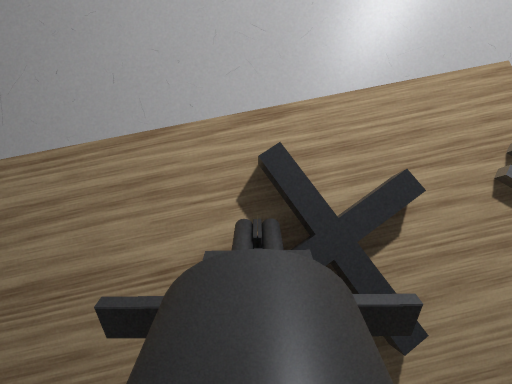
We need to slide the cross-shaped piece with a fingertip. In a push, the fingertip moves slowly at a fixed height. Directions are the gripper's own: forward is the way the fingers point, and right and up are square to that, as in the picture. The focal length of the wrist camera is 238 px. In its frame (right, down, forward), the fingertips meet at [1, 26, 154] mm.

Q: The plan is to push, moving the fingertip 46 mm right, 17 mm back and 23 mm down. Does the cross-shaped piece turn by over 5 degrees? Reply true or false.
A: true

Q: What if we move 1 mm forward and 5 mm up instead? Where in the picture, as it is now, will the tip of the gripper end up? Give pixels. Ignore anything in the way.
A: [257, 225]
